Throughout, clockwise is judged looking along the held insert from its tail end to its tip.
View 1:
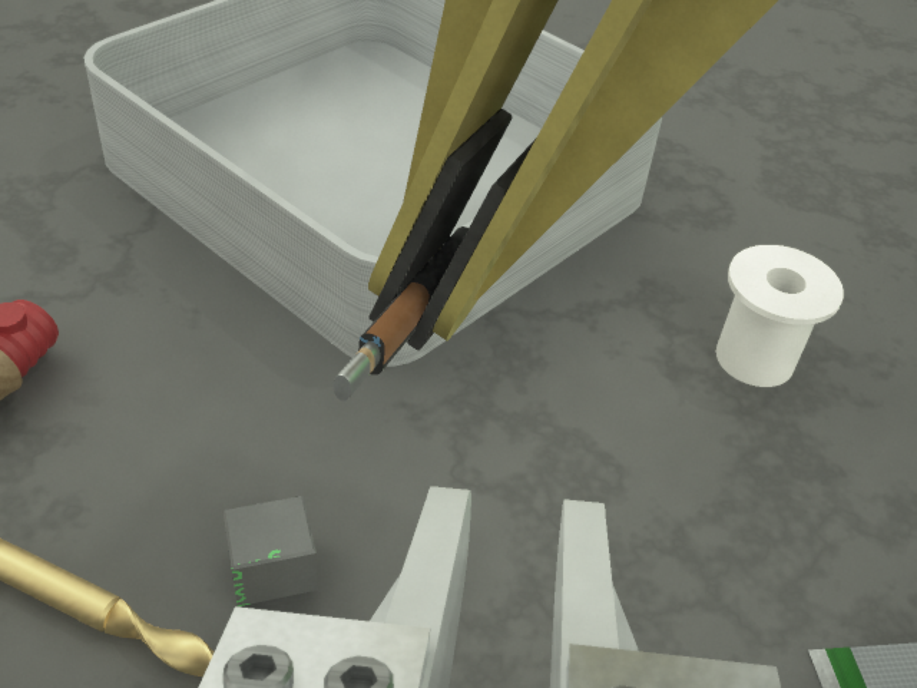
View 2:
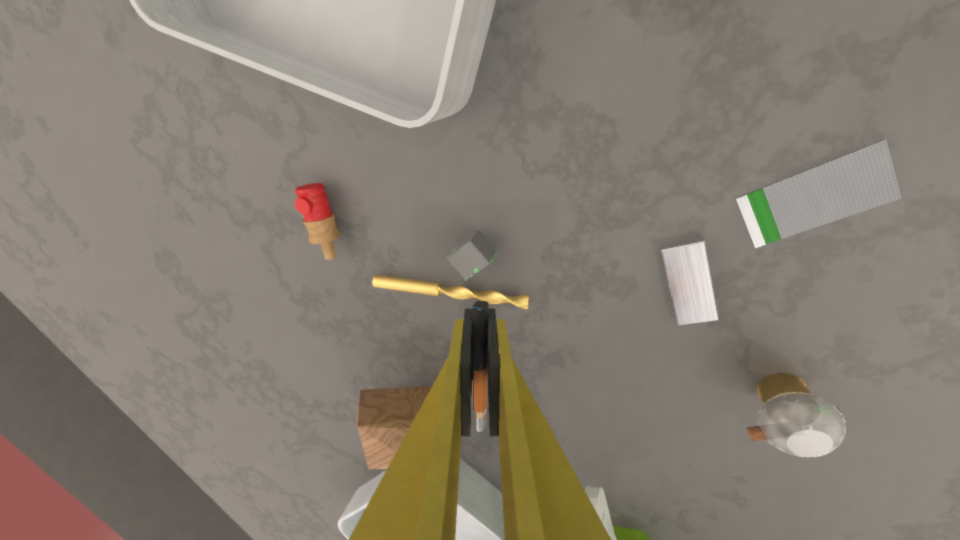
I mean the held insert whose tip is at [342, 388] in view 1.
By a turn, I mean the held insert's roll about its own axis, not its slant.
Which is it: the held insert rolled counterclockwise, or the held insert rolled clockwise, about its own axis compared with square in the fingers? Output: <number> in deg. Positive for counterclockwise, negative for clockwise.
-17
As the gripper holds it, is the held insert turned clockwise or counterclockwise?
Clockwise
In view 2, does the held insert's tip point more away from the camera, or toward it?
Away
